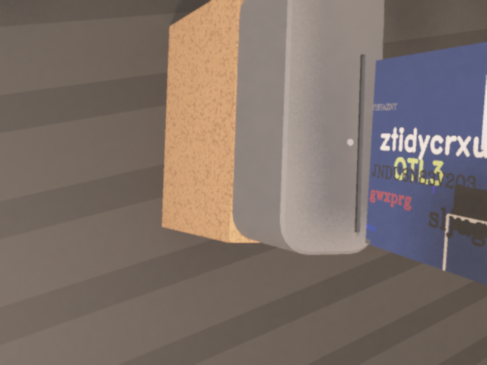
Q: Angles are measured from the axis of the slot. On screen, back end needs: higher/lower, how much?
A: Higher, 5°

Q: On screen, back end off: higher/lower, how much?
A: Lower, 5°

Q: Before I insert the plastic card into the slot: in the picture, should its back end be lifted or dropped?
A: Lifted

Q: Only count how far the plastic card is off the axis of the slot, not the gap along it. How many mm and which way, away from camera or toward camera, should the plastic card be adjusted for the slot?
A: 1.3 mm away from the camera.

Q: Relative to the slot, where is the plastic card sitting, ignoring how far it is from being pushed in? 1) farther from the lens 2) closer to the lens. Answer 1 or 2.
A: 2

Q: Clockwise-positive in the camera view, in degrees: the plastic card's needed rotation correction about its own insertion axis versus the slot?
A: 2°

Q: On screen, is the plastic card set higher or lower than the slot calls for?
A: lower

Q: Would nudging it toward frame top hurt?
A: No
